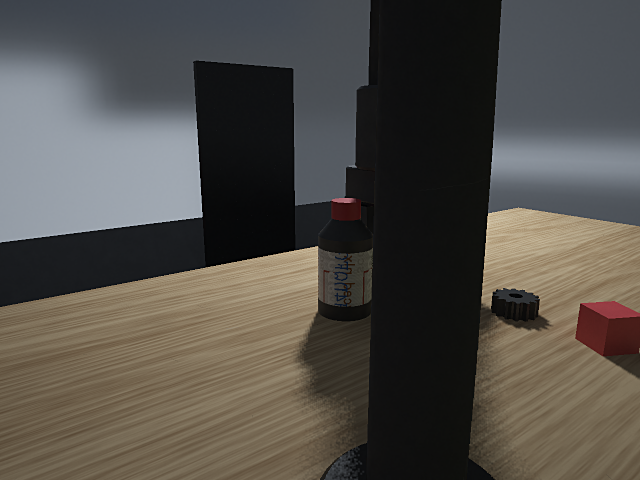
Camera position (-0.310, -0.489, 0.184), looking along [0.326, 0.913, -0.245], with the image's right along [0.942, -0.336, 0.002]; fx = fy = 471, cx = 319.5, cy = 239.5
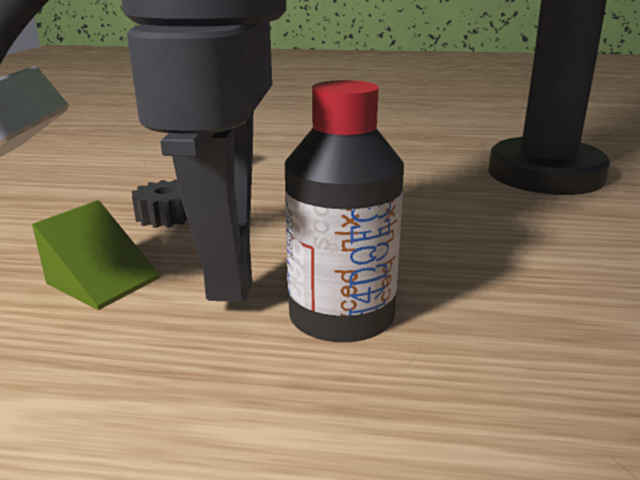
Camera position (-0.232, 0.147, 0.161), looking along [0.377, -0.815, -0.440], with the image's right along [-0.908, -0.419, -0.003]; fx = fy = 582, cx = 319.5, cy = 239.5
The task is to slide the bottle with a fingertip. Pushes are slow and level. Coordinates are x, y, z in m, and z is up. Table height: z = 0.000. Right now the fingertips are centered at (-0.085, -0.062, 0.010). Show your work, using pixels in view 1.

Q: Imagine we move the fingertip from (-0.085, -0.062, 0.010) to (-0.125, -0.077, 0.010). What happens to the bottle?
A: Center of mass: (345, 265)
Path: (382, 288) to (354, 297)
The push is 0.010 m up, and the edge of the base is 0.026 m past the center of mass.
Tipping takes table friction over about 2.6, and most tables have less.
Answer: It slides along, and stays upright.
